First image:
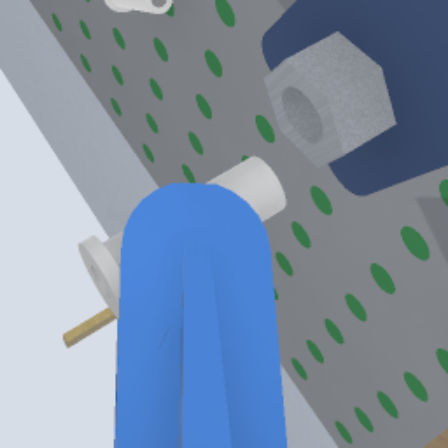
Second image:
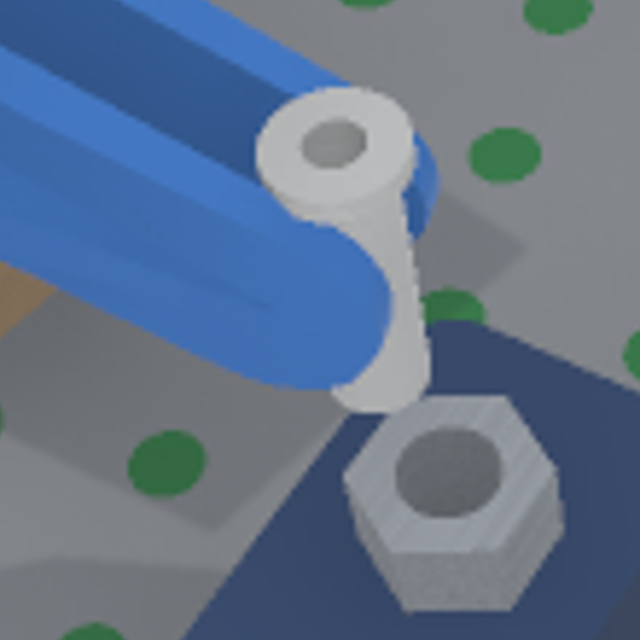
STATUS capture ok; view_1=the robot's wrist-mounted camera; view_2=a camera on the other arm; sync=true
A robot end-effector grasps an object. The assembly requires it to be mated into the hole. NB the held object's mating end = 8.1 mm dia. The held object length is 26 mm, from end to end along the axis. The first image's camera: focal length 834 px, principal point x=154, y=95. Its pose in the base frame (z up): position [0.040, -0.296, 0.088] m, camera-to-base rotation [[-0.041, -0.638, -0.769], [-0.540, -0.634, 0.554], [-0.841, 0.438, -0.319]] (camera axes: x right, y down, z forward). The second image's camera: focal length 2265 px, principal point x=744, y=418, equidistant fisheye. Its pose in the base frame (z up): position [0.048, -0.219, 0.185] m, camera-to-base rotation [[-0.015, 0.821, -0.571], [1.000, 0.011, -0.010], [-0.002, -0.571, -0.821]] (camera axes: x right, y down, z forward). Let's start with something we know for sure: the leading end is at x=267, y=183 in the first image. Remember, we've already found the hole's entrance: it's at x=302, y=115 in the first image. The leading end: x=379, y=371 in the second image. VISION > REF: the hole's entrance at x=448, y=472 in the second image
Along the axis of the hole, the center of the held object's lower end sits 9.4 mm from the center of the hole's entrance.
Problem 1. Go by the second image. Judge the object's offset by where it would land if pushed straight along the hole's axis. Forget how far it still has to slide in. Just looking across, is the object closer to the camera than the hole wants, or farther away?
farther away

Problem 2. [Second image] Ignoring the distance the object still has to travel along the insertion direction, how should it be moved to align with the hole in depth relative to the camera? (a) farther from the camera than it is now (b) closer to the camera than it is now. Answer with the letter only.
b
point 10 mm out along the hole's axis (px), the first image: x=243, y=148
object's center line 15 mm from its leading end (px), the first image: x=173, y=238
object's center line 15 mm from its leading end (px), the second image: x=354, y=247
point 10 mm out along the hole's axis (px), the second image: x=434, y=400
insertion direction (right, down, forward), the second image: [0.00, 0.57, 0.82]
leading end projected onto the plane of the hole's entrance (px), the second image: x=394, y=440
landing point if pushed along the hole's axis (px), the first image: x=321, y=150
